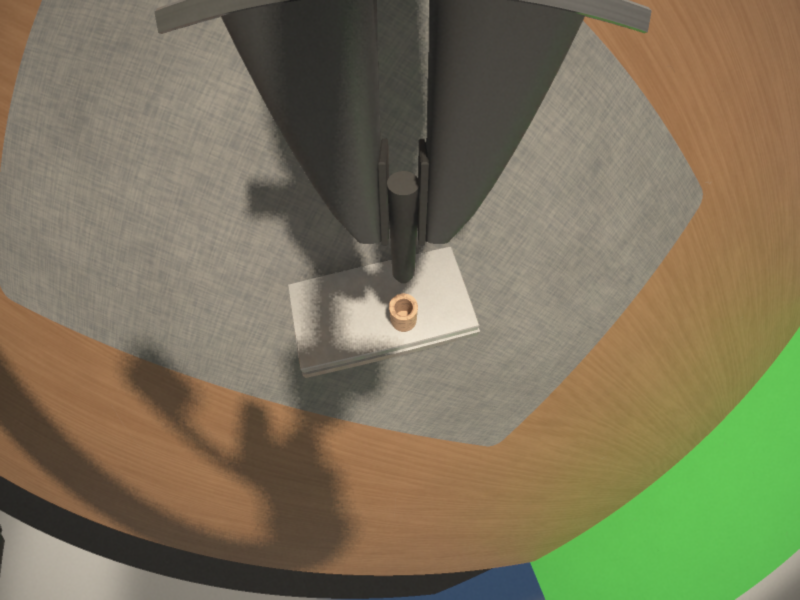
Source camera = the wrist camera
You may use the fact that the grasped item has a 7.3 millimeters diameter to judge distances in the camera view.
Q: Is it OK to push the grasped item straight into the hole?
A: Yes. It's lined up and straight, so slide it straight in.
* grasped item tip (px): (403, 278)
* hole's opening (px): (403, 306)
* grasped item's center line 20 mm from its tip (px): (403, 247)
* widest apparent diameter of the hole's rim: 19 px
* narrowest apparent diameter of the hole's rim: 17 px
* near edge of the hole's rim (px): (403, 315)
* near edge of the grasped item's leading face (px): (403, 283)
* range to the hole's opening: 14.8 cm
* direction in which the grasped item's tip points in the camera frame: [0.01, 0.39, 0.92]
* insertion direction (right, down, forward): [0.01, 0.39, 0.92]
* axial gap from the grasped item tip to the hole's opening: 26 mm
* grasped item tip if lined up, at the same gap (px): (403, 278)
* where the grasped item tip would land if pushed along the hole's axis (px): (403, 306)
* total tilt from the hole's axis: 0 degrees
